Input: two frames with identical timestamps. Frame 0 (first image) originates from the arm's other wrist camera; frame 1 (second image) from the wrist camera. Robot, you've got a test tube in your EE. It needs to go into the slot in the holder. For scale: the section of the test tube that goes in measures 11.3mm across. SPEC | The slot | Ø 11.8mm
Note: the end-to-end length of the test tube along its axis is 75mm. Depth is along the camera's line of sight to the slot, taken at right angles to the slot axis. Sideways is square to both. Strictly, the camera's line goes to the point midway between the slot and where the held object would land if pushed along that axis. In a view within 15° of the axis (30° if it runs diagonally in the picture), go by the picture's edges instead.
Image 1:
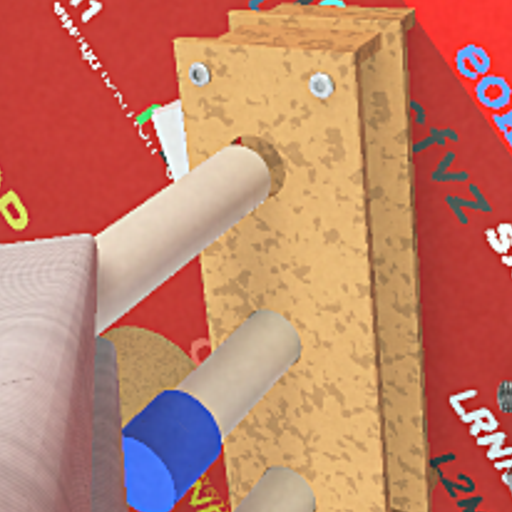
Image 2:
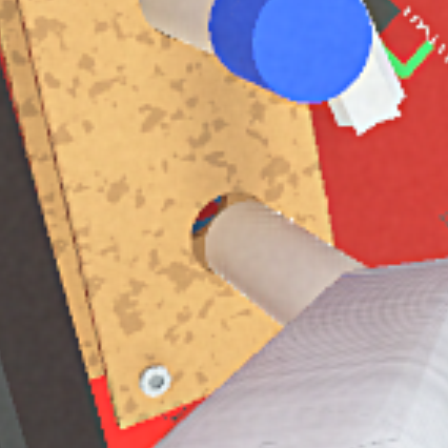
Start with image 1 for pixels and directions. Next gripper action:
It's lined up and straight, so slide it straight in.
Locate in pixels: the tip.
(244, 173)
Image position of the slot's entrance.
(255, 166)
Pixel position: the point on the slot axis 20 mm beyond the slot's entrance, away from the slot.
(191, 214)
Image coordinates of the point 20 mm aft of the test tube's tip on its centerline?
(178, 223)
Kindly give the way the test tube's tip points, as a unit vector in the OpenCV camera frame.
[0.57, -0.31, 0.76]
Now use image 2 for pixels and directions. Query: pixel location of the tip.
(242, 239)
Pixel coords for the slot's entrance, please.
(232, 233)
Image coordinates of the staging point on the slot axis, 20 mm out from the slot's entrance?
(289, 275)
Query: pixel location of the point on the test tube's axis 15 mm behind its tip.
(286, 270)
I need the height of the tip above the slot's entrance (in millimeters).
3.2 mm
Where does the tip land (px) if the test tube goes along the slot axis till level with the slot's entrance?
(233, 233)
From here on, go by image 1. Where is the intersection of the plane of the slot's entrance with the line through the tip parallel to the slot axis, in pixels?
(254, 166)
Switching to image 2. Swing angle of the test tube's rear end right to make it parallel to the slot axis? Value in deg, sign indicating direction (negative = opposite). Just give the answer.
0
